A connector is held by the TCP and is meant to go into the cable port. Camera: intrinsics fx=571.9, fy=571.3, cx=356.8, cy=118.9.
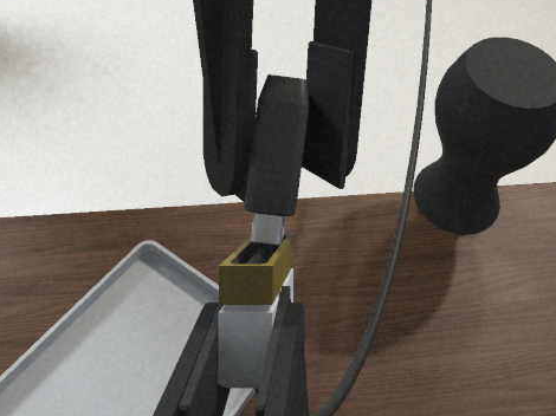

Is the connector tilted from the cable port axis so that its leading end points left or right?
Left
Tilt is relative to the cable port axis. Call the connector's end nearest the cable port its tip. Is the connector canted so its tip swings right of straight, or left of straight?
Left
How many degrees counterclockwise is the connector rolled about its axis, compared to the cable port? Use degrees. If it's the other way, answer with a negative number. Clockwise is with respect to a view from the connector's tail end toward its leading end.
5
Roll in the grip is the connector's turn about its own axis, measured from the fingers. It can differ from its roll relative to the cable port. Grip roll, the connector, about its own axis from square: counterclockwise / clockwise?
Clockwise
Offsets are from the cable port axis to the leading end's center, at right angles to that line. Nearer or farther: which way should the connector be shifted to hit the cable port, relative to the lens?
Nearer
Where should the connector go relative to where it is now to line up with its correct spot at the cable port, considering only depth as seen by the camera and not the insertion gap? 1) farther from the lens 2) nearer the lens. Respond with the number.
2
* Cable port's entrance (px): (261,247)
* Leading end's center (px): (270,232)
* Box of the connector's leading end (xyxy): [249, 222, 286, 245]
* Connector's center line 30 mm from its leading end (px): (285,112)
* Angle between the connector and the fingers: 16°
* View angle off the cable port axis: 80°
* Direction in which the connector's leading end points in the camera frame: [-0.12, 0.99, -0.06]
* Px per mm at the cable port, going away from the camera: 0.8
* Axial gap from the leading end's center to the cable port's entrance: 2 mm
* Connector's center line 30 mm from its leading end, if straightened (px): (270,111)
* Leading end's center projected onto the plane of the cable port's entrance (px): (270,238)
